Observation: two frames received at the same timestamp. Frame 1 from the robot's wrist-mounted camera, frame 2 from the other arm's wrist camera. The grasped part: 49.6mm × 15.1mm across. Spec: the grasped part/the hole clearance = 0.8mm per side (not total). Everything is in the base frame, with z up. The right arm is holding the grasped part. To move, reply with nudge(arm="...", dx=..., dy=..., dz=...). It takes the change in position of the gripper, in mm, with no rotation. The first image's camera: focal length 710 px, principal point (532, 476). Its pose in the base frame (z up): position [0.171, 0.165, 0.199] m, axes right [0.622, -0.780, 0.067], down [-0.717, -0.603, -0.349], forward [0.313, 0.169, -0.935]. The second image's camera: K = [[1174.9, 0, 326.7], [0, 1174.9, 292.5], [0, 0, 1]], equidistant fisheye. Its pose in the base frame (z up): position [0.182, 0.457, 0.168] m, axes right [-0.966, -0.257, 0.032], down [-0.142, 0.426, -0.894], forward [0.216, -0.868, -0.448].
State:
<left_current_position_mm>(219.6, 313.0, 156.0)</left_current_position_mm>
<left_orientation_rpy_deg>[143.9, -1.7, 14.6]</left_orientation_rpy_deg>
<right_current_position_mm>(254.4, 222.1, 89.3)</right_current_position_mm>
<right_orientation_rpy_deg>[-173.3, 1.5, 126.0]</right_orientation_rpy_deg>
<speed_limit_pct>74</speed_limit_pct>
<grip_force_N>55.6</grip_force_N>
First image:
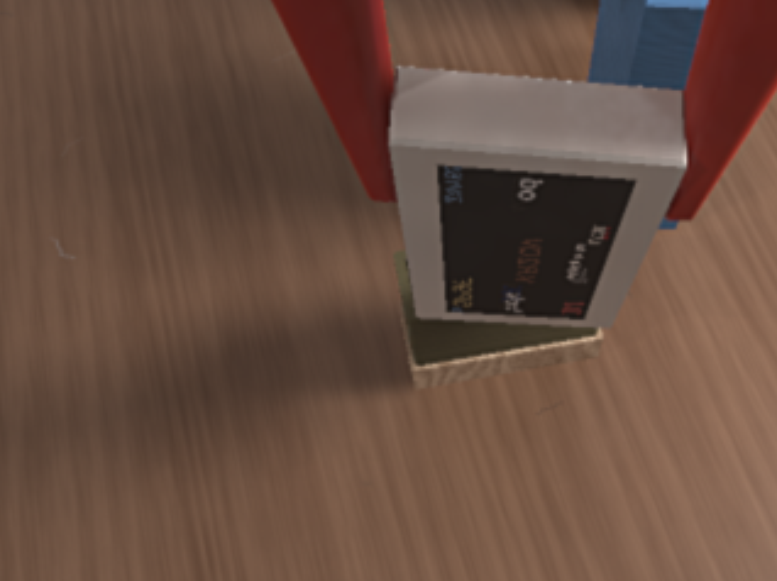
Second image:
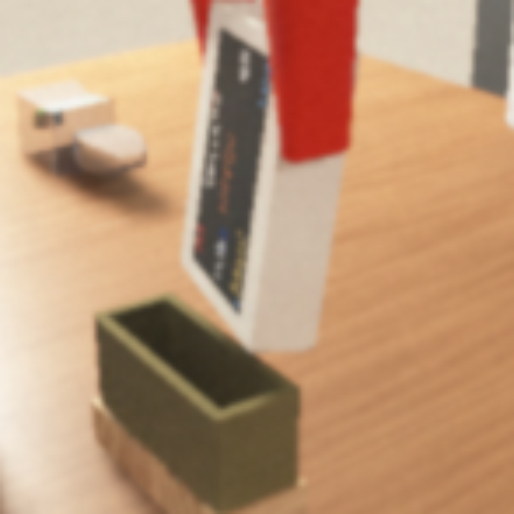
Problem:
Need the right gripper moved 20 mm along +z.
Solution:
nudge(arm="right", dx=0.0, dy=0.0, dz=20.0)
